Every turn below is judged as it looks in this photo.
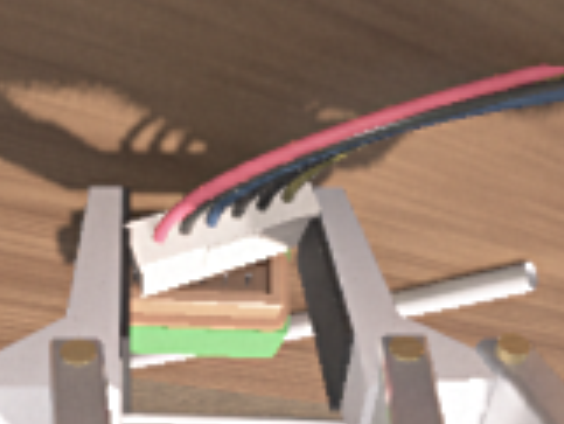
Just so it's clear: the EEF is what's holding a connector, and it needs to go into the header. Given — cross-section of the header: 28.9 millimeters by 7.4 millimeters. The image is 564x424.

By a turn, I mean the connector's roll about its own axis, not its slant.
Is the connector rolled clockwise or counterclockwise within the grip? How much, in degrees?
counterclockwise, 18.1 degrees
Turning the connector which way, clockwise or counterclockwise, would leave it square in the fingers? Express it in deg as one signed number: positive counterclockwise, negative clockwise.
-18.1
